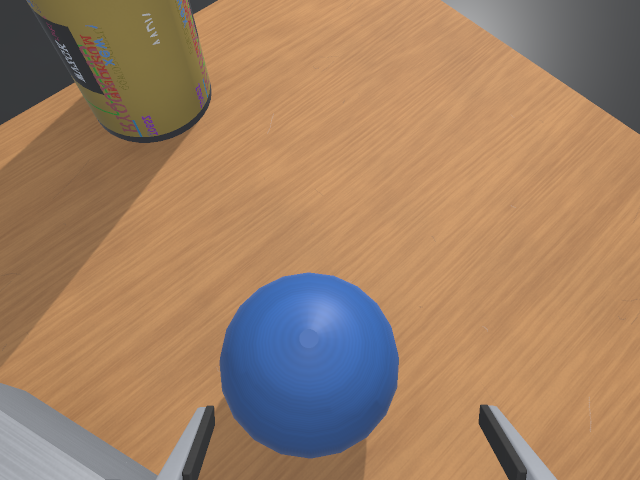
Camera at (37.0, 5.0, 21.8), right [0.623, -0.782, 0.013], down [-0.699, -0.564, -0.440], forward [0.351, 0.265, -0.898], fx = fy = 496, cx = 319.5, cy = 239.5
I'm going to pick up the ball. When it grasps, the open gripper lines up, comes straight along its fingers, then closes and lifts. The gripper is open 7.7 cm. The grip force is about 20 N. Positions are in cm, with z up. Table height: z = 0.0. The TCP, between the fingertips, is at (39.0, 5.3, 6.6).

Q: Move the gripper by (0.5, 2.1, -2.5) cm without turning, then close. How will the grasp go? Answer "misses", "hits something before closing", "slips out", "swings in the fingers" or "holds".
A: holds

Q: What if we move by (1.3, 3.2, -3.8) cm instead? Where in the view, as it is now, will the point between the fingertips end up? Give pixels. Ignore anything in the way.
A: (295, 343)

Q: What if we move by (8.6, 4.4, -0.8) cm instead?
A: (389, 161)

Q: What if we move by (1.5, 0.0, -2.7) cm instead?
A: (368, 387)

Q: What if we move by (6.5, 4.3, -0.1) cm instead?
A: (359, 188)

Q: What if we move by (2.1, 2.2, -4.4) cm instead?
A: (326, 348)

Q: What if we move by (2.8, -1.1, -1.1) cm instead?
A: (425, 369)

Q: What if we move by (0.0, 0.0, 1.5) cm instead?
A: (350, 406)
